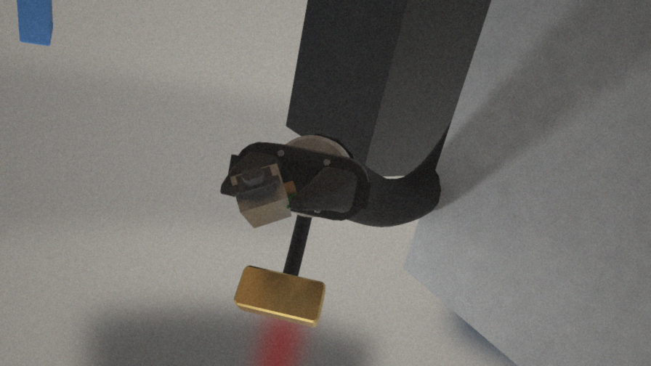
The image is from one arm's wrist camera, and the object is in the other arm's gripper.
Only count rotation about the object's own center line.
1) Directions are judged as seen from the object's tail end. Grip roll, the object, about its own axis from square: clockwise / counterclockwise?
Clockwise

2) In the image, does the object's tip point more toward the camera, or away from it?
Toward

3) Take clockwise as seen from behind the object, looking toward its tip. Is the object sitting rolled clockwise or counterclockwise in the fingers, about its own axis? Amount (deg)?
31.3 degrees clockwise
